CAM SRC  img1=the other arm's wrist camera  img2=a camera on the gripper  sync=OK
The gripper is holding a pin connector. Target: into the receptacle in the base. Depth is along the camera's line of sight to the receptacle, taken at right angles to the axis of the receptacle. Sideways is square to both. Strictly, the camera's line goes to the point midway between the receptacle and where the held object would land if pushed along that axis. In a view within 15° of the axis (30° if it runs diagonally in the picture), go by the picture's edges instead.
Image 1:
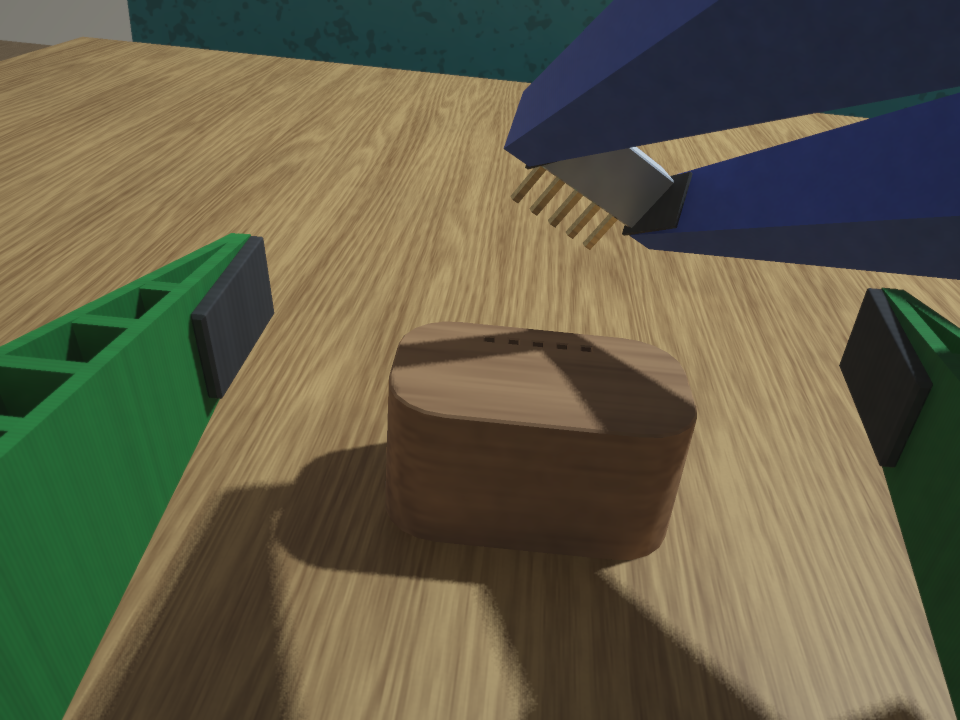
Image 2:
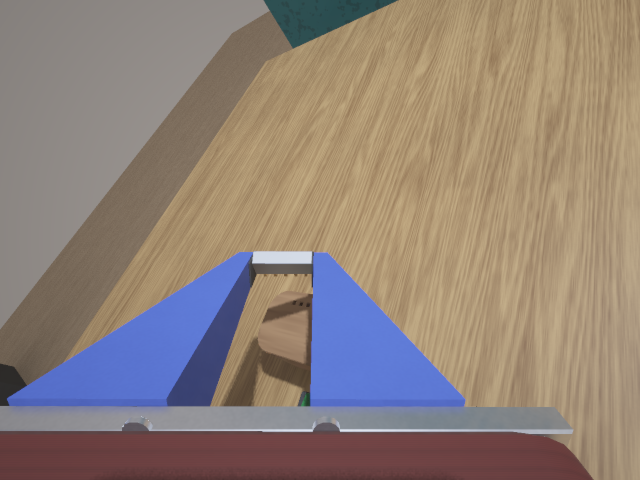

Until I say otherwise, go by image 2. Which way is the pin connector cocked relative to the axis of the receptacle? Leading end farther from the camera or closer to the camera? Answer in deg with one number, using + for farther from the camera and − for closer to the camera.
+31

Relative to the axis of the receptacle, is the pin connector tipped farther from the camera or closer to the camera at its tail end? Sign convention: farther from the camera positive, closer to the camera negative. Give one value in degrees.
-31

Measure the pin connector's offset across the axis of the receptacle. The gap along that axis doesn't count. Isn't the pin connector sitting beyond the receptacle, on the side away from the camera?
Yes

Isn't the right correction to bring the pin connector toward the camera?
Yes

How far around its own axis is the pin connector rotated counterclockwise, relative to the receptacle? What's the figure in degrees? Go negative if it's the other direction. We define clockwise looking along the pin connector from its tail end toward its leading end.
+20
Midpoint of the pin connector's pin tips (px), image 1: (551, 224)
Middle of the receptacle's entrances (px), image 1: (538, 343)
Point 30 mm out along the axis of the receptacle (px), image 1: (557, 206)
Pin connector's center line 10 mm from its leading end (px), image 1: (585, 185)
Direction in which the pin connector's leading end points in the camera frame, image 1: [-0.62, 0.68, 0.40]
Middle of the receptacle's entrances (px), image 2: (308, 304)
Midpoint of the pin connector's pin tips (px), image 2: (285, 275)
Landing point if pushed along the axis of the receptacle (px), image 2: (311, 295)
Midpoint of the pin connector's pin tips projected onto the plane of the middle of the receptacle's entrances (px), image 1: (537, 330)
